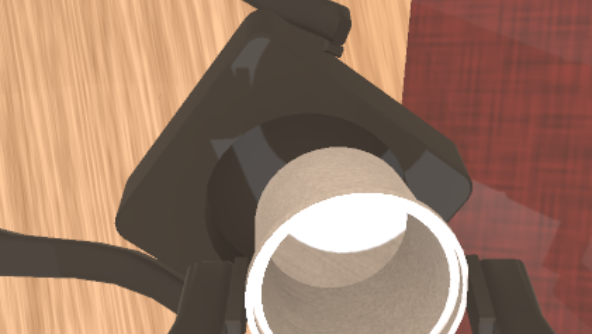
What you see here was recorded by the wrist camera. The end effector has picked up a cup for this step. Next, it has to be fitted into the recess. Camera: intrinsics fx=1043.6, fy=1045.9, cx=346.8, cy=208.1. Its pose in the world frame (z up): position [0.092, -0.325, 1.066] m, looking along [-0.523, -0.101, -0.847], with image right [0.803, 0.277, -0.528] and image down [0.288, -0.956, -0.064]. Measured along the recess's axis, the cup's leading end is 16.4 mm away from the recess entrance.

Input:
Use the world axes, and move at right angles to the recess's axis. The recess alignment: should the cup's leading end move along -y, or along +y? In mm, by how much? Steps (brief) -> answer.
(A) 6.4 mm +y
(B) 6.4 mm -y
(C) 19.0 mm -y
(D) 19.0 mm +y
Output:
Move right ≈ -4.5 mm, along [0.75, 0.37, -0.54]
Move to the far side ≈ 5.4 mm, along [0.10, -0.88, -0.46]
y: -4.5 × 0.37 + 5.4 × -0.88 = -6.4 mm
So: B
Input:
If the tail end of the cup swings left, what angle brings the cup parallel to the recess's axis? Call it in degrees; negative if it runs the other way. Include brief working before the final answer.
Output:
Leading end at [334, 220]
20 mm back along its center line: [352, 275]
If it were straight, that would be at [341, 276]
The difference has a component of 10.8 px right
At about 6.39 px/mm, that's 10.8 / 6.39 = 1.7 mm
Its tail end leans asin(1.7 / 20) = 5° that way, so its leading end points left
So: 5
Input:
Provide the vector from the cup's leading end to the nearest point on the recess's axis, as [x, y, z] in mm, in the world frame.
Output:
[-2.9, -6.4, 0.0]
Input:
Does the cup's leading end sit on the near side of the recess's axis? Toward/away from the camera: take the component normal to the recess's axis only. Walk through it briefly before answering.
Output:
Leading end at [334, 220], recess at [307, 210]
Gap along the axis ≈ 16.4 mm
Pushed straight in, it lands at [329, 182]
Its miss has a component of 25.9 px to the near side
Scale that way ≈ 4.82 px/mm
Offset = 25.9 / 4.82 = 5.4 mm
So: yes
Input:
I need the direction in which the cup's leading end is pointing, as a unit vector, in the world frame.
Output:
[-0.71, 0.27, -0.65]
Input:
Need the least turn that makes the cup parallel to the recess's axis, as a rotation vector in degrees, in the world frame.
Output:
[0, -4, -2]
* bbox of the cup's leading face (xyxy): [255, 147, 411, 289]
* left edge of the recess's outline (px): [205, 221]
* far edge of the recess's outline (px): [317, 299]
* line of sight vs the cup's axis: 27°
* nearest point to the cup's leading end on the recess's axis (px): [311, 250]
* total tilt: 5°
